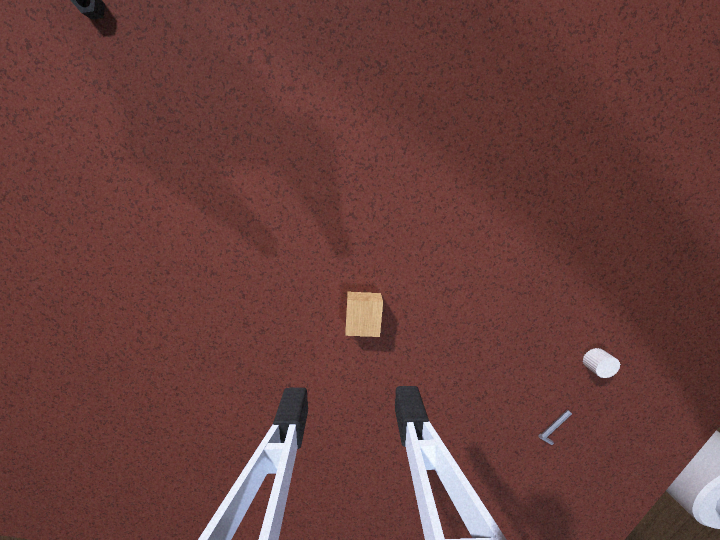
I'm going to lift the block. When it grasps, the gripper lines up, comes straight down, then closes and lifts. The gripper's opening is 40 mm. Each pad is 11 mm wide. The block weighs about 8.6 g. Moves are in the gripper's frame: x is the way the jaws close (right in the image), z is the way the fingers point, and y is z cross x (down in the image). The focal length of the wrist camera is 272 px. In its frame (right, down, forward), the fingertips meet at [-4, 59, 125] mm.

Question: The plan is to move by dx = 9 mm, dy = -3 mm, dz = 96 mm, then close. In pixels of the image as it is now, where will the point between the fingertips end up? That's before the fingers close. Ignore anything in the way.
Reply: [363, 306]

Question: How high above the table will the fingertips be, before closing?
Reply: 9 mm

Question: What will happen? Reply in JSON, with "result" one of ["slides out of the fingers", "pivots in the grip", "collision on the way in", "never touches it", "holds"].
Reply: {"result": "holds"}

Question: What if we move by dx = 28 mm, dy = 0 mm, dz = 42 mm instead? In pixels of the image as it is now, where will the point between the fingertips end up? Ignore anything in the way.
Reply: [397, 347]

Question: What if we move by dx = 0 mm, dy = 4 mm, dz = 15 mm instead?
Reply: [351, 384]

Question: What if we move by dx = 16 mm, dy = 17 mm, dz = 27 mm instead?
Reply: [379, 387]
